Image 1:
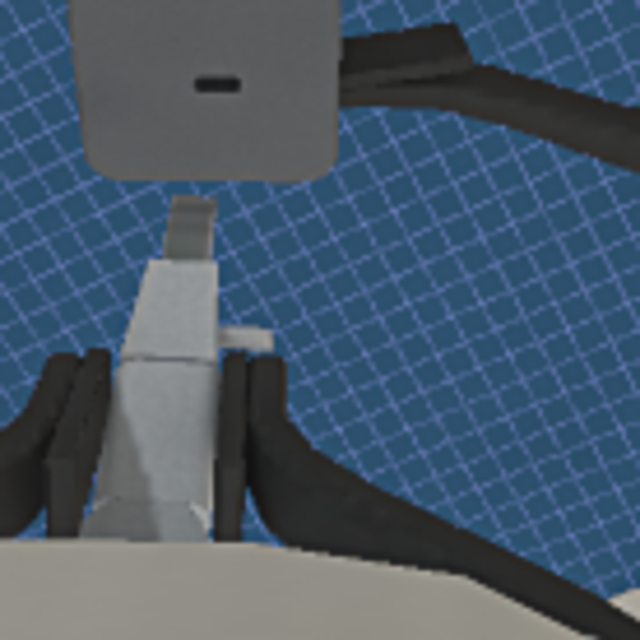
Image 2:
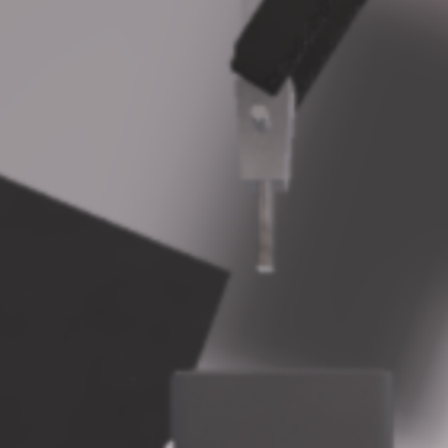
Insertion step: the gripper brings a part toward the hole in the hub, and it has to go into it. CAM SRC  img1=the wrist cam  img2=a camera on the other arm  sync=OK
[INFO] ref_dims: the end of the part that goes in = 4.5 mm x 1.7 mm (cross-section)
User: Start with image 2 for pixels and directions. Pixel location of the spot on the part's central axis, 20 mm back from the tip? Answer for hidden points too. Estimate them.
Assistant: (265, 109)

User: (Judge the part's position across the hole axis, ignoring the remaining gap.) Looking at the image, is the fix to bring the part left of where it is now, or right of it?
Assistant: The fix is to bring it right.

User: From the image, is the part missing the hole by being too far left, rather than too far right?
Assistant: Yes

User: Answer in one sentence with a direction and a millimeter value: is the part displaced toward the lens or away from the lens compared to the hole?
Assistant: It is displaced 1.8 mm away from the lens.

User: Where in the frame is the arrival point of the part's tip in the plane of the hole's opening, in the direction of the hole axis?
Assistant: (265, 378)

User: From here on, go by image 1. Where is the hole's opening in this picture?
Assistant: (217, 84)

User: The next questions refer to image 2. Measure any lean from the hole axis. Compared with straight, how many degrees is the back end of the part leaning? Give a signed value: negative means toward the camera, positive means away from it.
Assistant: +2°

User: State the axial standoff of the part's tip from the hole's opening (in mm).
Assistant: 13.4 mm

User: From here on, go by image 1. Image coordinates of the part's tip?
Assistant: (194, 202)

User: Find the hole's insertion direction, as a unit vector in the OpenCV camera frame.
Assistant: [0.03, -0.73, 0.68]

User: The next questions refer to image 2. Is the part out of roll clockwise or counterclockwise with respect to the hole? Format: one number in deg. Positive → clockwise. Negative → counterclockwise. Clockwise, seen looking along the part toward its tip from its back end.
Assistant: +1

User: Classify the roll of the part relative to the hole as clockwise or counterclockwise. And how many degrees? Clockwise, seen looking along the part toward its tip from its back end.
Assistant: clockwise, 1°

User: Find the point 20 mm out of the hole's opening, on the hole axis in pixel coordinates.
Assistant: (288, 213)

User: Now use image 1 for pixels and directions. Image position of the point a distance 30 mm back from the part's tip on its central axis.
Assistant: (160, 451)

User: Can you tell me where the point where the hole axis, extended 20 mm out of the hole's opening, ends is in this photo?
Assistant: (207, 227)

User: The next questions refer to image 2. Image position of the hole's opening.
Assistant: (289, 377)

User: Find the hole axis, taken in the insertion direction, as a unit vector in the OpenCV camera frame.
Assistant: [0.00, 1.00, -0.02]

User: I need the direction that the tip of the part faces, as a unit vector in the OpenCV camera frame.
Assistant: [0.00, 1.00, -0.06]

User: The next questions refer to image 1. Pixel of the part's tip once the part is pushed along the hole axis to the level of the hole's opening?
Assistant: (202, 108)

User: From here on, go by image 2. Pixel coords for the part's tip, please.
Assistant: (265, 269)

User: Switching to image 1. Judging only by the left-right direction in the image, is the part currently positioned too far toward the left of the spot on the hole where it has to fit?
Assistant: Yes

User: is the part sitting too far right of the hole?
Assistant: no

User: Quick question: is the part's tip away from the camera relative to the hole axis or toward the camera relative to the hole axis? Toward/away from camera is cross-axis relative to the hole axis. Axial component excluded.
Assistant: away
